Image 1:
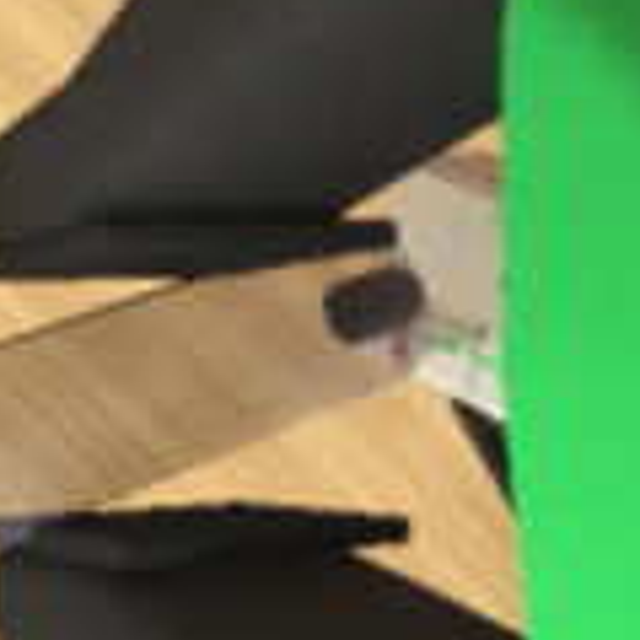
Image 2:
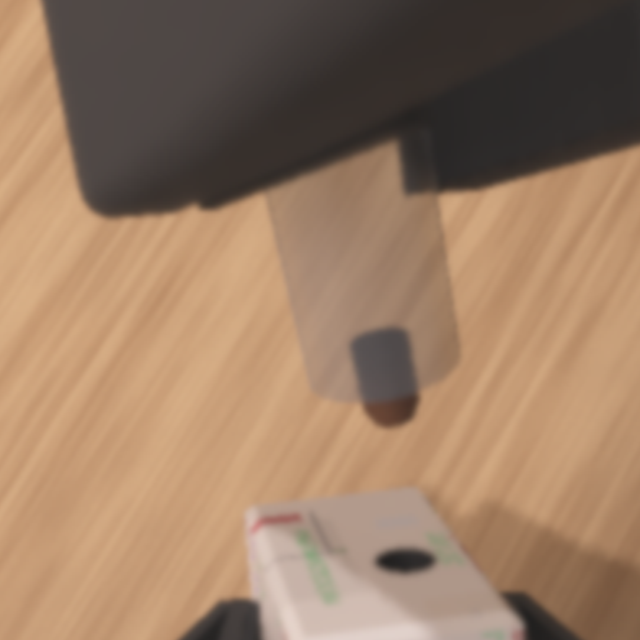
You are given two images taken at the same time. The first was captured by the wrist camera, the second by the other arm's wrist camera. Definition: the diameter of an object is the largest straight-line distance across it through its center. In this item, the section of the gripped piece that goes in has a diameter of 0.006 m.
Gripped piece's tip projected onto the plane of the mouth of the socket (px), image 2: (397, 555)
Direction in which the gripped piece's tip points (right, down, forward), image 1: [0.84, -0.28, 0.47]
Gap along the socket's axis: 15 mm
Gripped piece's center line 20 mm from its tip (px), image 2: (356, 221)
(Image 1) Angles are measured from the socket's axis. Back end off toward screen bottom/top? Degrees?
Toward screen bottom, 12°
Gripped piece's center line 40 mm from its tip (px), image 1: (82, 412)
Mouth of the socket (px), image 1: (526, 284)
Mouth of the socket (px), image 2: (405, 560)
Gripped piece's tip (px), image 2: (394, 418)
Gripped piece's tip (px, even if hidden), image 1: (407, 291)
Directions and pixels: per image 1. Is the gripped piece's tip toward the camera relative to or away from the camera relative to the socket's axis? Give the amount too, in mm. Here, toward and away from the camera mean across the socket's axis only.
Away, 2 mm
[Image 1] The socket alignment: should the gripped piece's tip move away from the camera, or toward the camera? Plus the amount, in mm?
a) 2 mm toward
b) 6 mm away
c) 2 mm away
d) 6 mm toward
a
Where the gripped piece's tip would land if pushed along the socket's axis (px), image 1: (513, 284)
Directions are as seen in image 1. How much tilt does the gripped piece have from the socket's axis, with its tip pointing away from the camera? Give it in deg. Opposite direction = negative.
1
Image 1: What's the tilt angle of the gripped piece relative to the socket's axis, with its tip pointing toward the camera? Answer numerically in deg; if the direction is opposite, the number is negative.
-1
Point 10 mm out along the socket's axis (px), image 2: (403, 472)
